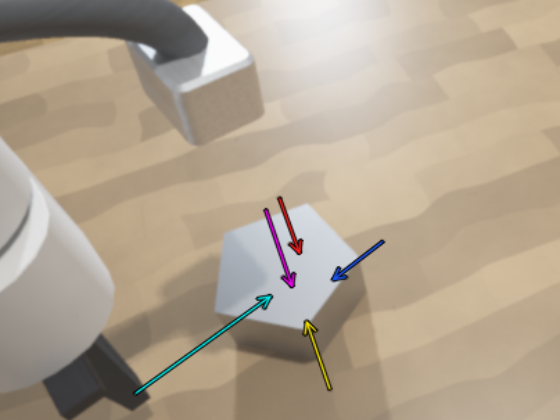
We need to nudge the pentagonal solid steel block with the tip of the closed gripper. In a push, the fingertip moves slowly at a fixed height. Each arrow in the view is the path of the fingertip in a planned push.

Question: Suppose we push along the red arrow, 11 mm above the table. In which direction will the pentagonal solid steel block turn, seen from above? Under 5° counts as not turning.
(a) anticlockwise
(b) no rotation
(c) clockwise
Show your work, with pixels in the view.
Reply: The push goes from (279, 198) to (299, 252).
In the view, it goes mostly down.
The center of mass is at (289, 282). Projected to the push's height, it's at (292, 288).
The push's line passes right of the center of mass.
Pushing down, right of the center of mass, turns it clockwise.
Answer: c
